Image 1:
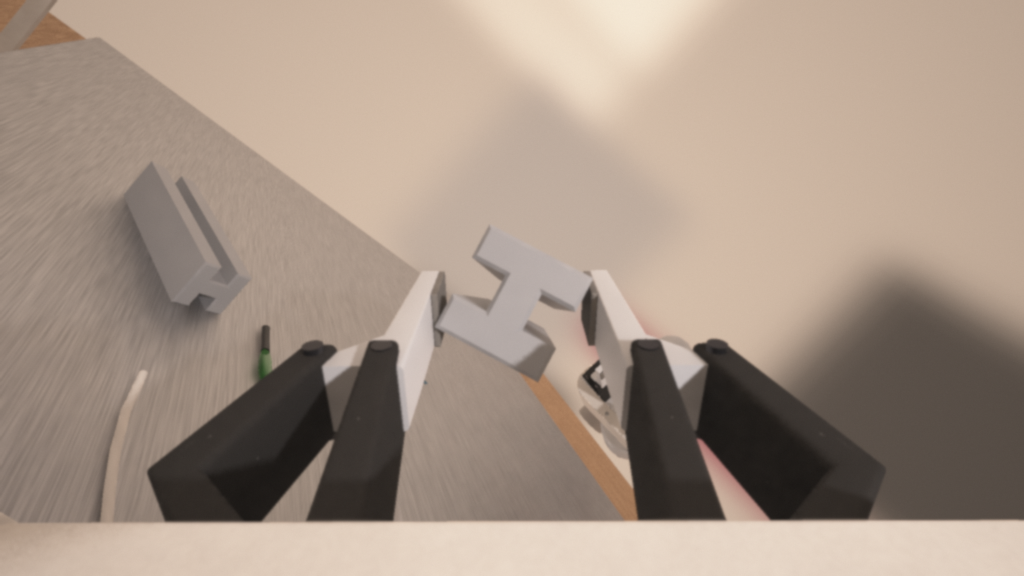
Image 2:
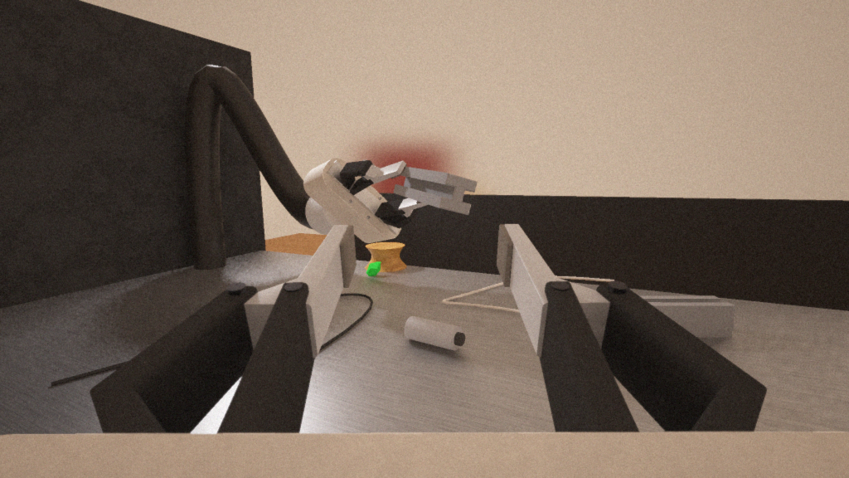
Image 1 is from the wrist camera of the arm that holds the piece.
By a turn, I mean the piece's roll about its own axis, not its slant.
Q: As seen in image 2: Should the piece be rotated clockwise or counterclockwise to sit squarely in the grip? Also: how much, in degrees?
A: Clockwise, 28.2°
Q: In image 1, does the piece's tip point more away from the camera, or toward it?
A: Away
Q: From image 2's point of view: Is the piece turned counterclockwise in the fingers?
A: Yes
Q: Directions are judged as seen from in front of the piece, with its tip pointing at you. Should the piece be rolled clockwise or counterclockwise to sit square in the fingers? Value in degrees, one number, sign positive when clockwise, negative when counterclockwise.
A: +28.2
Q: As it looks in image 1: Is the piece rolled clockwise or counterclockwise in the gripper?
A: Clockwise
